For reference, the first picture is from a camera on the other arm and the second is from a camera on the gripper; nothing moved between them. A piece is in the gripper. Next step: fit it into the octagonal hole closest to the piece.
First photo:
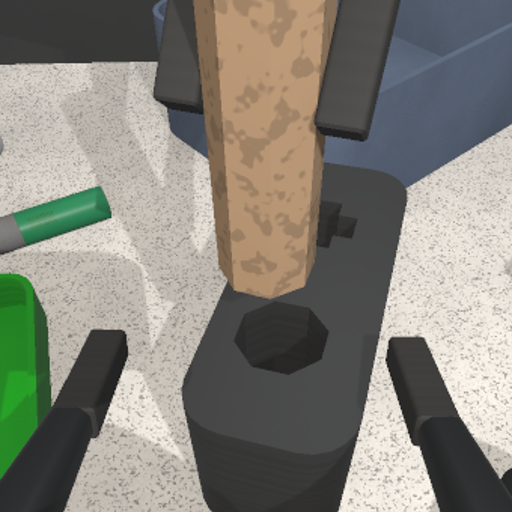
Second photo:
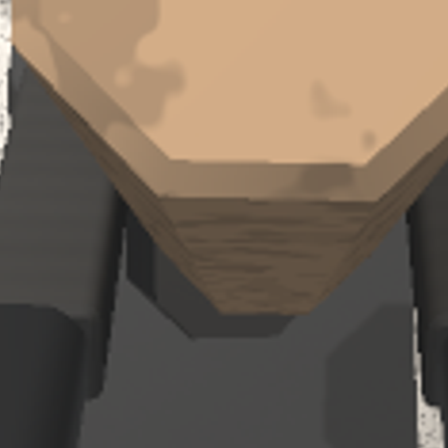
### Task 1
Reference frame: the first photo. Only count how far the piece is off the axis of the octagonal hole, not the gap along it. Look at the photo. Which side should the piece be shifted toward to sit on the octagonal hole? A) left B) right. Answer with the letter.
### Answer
B
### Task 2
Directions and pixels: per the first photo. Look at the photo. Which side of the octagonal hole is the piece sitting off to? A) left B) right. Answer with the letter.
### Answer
A
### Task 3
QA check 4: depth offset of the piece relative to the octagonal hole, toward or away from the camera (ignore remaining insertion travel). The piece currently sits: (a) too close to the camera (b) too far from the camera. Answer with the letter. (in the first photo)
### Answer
b
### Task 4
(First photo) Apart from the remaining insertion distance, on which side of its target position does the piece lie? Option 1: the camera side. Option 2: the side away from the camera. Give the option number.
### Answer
2
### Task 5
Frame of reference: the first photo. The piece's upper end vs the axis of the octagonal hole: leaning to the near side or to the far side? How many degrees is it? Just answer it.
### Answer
near side, 0.1 deg
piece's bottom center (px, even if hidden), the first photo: (266, 268)
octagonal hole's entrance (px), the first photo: (281, 336)
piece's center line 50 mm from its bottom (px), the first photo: (265, 19)
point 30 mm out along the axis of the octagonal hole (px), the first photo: (284, 242)
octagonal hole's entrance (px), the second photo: (230, 233)
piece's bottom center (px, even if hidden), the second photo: (266, 211)
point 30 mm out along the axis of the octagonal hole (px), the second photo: (223, 204)
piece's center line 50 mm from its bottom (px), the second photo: (268, 134)
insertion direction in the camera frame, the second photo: [0.01, 0.13, 0.99]
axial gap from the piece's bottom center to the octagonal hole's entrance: 22.0 mm
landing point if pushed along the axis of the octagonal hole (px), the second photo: (267, 231)
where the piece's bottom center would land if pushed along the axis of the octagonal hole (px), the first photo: (266, 333)
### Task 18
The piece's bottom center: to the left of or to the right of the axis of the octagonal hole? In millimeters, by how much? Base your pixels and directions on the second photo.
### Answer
right, 3.8 mm
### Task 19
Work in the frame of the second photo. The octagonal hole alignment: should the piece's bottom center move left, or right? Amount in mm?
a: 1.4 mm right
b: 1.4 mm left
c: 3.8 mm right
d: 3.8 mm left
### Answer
d
